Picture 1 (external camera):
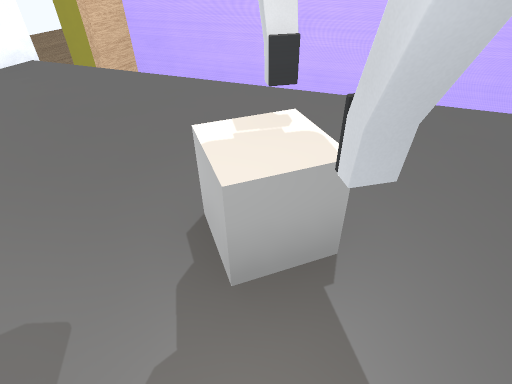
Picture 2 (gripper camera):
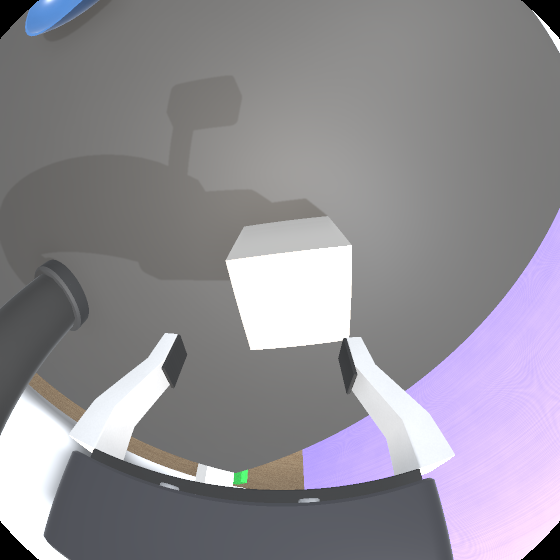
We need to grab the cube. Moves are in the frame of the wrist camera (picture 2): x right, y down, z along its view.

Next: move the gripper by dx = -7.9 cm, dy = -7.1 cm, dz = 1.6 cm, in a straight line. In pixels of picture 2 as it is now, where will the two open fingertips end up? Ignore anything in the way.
(99, 229) and (198, 219)

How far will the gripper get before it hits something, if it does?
About 4.0 cm
